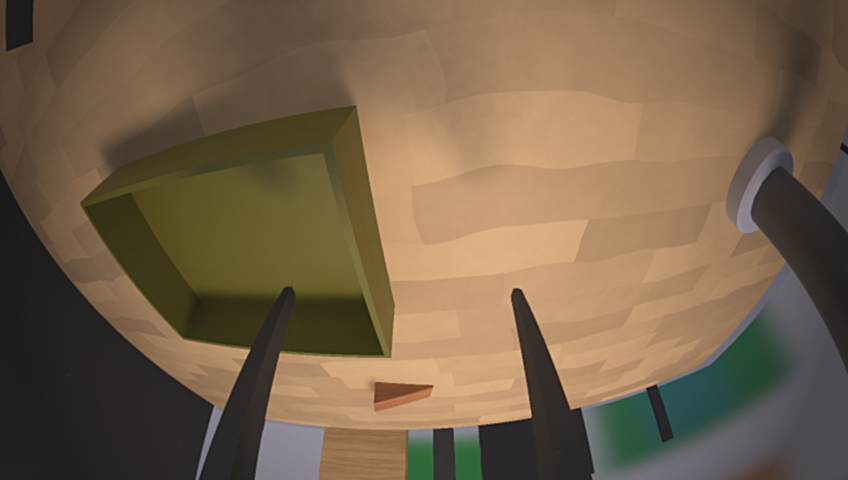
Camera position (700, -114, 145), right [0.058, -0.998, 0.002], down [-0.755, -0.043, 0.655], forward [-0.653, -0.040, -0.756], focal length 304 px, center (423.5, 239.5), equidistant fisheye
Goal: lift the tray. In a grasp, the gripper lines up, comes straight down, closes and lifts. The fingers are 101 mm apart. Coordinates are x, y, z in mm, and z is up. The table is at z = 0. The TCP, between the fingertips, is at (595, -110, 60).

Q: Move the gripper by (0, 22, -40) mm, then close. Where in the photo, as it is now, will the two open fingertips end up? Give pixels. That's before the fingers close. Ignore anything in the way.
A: (279, 233) and (456, 233)

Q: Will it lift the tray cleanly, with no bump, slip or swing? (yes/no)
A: yes

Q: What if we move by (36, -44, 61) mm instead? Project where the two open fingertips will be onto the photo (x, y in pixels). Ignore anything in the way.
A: (360, 399) and (691, 359)
